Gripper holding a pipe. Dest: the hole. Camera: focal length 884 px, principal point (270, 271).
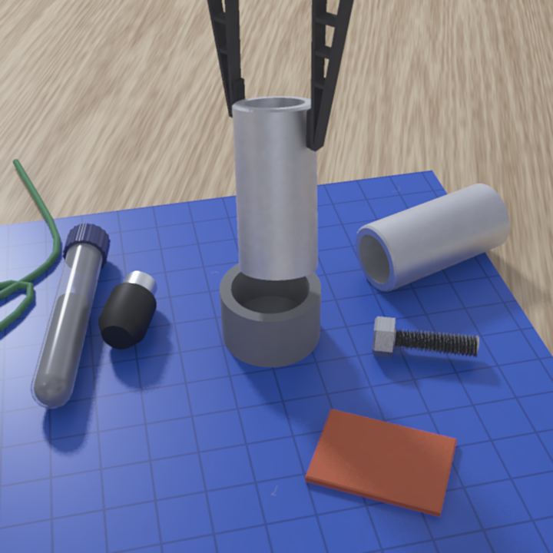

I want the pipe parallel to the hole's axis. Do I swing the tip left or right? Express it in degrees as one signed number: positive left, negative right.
1

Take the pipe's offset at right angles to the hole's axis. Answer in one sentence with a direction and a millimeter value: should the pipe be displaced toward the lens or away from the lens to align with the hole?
It should be displaced 4.4 mm away from the lens.

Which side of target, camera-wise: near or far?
Near.

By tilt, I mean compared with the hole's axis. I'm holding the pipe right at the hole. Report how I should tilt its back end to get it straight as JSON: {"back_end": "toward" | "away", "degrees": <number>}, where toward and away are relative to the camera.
{"back_end": "toward", "degrees": 19}

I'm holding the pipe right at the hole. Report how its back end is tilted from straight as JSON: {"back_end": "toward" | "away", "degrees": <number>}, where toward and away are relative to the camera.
{"back_end": "away", "degrees": 19}

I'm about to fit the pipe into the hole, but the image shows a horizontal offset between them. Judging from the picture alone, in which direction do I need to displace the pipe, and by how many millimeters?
Left, 3.6 mm.

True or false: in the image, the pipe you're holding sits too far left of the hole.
False

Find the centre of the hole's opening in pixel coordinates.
(270, 287)

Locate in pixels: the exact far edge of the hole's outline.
(270, 262)

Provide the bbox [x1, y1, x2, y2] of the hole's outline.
[230, 262, 309, 313]

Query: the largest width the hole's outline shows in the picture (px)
79 px

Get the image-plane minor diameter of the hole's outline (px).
51 px

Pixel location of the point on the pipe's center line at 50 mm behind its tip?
(275, 150)

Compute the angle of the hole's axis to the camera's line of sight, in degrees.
50°

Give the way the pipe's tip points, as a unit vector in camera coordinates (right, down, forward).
[0.03, 0.94, 0.34]

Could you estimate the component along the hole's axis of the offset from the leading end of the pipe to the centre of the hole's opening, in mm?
15.4 mm

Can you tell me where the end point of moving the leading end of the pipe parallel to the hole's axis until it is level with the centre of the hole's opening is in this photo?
(278, 293)

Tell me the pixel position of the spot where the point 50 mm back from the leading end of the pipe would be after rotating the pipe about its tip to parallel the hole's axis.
(277, 166)

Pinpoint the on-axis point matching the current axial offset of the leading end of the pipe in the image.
(269, 259)
